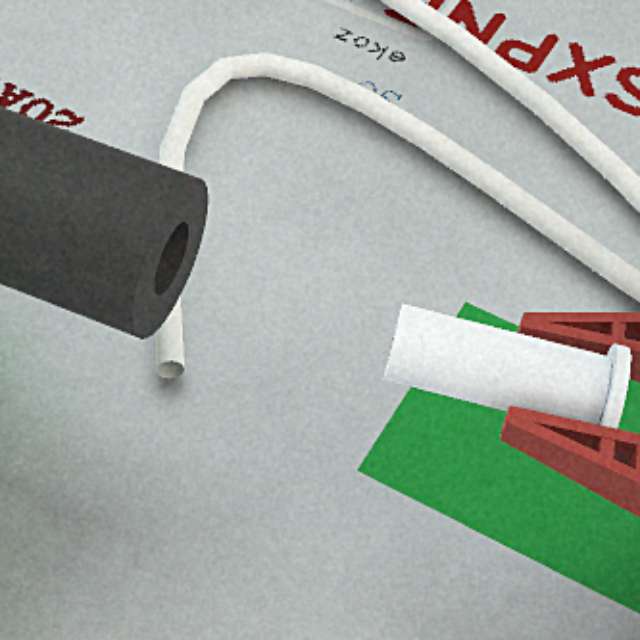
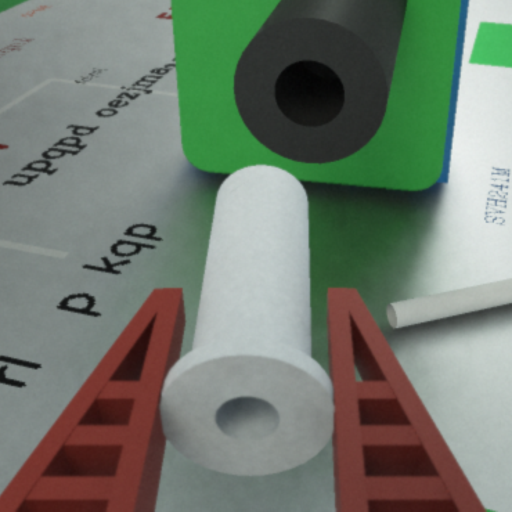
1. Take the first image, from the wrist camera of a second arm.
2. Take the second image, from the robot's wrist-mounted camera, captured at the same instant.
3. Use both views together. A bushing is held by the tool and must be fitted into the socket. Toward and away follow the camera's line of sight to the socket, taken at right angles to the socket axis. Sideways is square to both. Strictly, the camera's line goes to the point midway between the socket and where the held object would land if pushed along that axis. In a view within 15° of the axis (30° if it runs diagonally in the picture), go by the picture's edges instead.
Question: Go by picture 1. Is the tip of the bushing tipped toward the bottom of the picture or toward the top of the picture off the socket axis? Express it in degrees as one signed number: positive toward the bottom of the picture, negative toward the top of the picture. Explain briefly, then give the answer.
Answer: Tip at (392, 341)
30 mm back along its center line: (595, 393)
If it were straight, that would be at (591, 415)
The difference has a component of 22.5 px toward the top of the picture
At about 7.07 px/mm, that's 22.5 / 7.07 = 3.2 mm
Its tail end leans asin(3.2 / 30) = 6° that way, so its tip points toward the bottom of the picture
Final answer: 6
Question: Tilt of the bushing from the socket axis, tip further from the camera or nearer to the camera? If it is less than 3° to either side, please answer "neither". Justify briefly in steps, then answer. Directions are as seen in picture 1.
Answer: If it were straight, the bushing would be seen about 82° from end-on
It's seen about 91° from end-on
Its tail end leans 91 - 82 = 9° further from the camera, so its tip points nearer to the camera
Final answer: nearer
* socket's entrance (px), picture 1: (171, 258)
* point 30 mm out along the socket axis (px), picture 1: (356, 327)
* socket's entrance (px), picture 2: (309, 94)
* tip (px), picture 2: (262, 204)
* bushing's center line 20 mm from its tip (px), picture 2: (254, 315)
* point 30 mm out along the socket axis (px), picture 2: (270, 181)
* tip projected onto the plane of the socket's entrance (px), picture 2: (310, 95)
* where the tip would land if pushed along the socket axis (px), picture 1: (172, 258)
